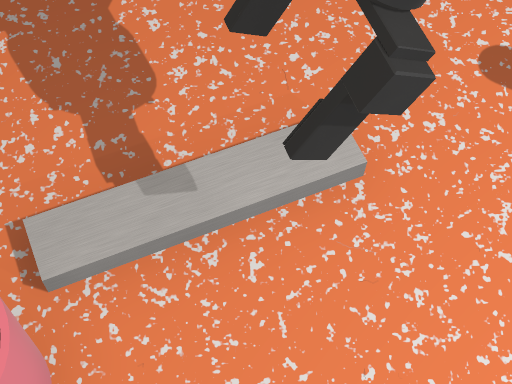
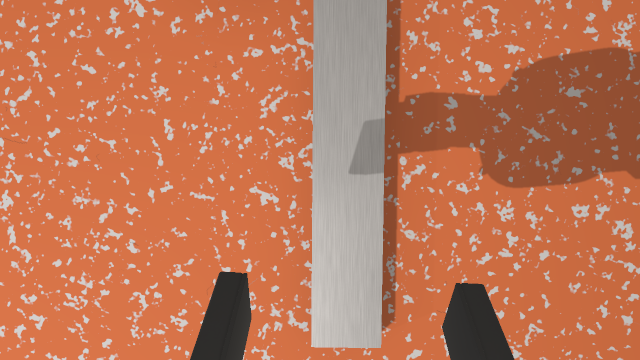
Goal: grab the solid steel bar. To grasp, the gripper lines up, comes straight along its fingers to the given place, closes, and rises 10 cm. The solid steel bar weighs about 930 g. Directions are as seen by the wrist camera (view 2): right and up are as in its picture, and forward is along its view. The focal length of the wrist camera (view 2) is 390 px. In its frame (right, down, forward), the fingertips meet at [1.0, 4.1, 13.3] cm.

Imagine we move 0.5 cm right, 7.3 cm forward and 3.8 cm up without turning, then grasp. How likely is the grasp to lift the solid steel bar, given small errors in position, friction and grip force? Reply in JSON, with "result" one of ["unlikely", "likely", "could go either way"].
{"result": "could go either way"}

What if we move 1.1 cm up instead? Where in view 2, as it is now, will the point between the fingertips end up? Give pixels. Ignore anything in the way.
[348, 267]

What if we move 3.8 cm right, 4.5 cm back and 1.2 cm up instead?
[531, 310]

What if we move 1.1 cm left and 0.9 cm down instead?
[317, 326]

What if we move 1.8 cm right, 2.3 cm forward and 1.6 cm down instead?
[389, 322]

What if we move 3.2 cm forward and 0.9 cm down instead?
[343, 299]

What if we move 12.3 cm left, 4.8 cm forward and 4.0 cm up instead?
[77, 181]

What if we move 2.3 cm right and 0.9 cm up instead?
[414, 275]
